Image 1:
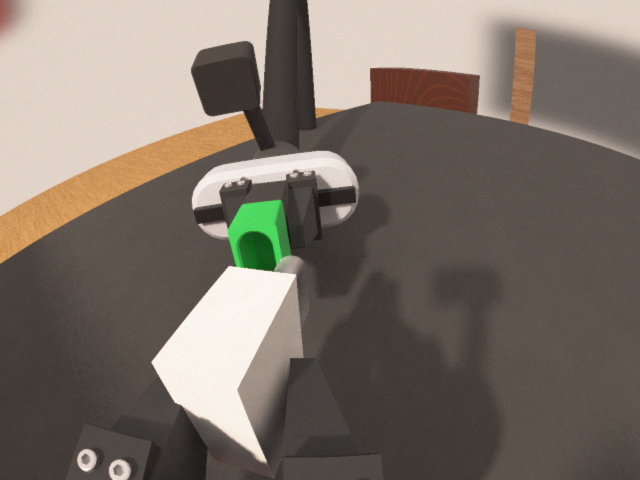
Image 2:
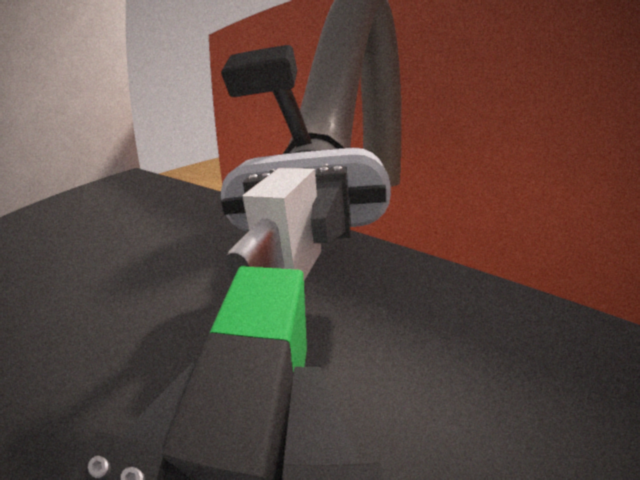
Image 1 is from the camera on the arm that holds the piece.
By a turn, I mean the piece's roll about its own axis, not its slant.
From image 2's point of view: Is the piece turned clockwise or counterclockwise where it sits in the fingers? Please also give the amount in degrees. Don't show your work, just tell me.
clockwise, 2°
